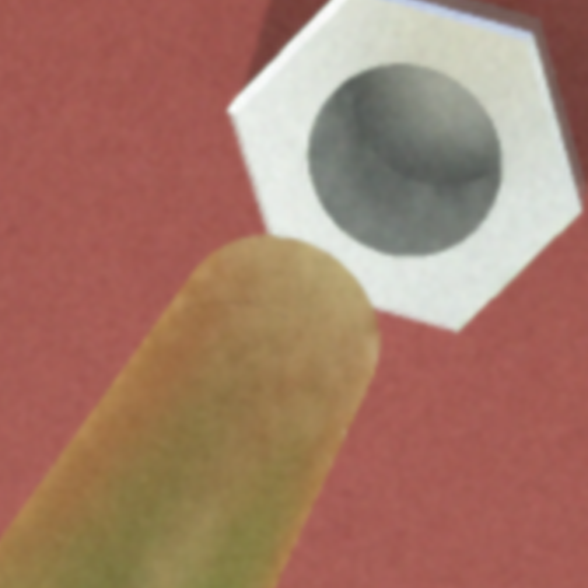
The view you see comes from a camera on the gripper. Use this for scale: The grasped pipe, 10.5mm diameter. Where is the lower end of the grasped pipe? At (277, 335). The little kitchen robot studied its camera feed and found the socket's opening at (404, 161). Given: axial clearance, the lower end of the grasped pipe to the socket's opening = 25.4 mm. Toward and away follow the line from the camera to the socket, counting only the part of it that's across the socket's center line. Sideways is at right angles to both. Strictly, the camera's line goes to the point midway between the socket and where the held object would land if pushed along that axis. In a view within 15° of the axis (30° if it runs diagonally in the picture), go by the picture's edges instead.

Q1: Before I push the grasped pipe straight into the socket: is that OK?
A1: Not yet. Shift the grasped pipe 1 mm right and 5 mm to the near side. Then slide it straight in.
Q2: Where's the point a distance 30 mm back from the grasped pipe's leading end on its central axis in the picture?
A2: (161, 533)
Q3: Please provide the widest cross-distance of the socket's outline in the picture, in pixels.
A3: 201 px
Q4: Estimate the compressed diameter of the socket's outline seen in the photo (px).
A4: 189 px
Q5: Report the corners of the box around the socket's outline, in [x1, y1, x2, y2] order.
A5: [307, 63, 502, 257]
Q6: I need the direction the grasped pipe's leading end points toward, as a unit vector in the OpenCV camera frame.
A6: [0.01, -0.40, 0.91]
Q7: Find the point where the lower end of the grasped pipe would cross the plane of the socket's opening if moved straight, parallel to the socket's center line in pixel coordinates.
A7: (348, 214)
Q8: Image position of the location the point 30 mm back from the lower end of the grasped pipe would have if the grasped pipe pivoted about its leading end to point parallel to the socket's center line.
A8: (161, 533)
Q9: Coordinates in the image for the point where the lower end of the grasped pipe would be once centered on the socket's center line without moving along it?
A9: (342, 275)
